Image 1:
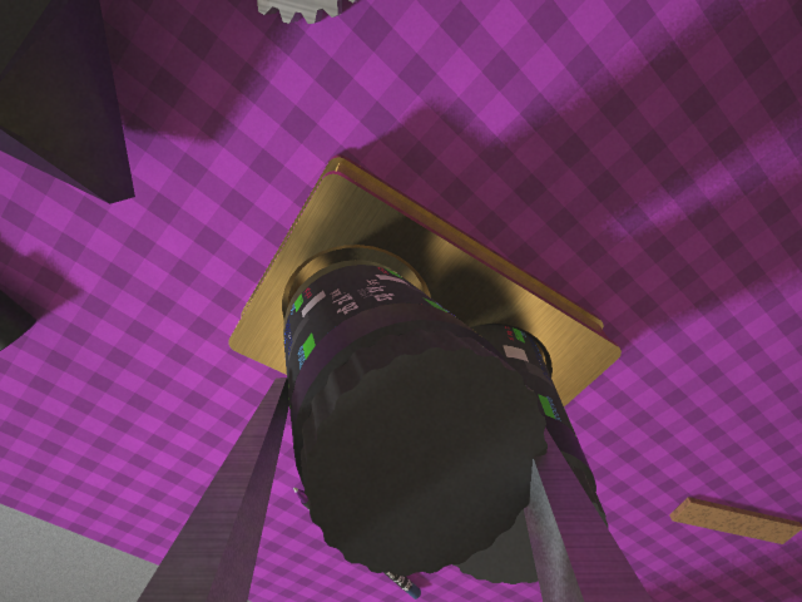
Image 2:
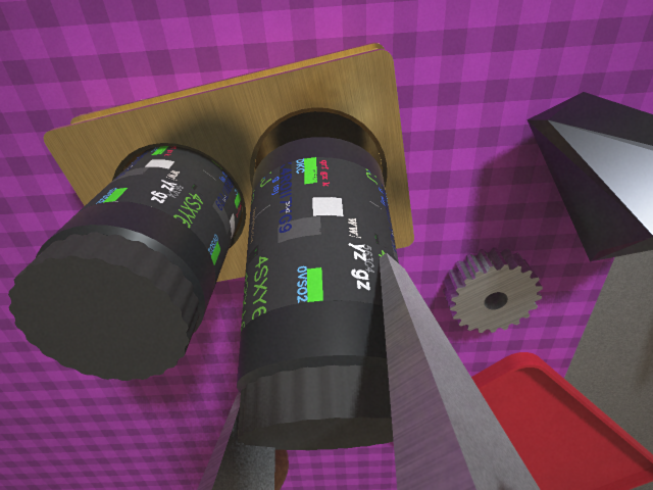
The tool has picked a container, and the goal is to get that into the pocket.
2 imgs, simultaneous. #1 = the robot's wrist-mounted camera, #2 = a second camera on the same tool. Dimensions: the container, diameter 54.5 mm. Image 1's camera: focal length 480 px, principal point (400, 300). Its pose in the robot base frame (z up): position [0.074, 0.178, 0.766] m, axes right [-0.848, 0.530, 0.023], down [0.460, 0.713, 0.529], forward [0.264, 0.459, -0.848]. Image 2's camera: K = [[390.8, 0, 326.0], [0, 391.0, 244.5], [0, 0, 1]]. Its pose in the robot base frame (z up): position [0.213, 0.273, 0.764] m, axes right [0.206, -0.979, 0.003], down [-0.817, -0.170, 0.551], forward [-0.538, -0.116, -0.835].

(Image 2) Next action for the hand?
Swing the container's tail end 3.6° left and 21.7° to the near side, pivoting on its leading end. Move the container 1 mm to the far side. Then push it straight in.
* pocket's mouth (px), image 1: (357, 312)
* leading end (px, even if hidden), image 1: (354, 327)
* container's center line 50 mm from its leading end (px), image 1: (382, 377)
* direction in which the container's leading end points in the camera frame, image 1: [-0.26, -0.24, 0.94]
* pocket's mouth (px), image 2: (318, 178)
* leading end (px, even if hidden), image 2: (318, 185)
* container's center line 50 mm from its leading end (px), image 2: (323, 289)
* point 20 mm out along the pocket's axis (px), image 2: (317, 198)
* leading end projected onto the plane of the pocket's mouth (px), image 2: (318, 175)
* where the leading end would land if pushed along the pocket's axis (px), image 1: (355, 314)
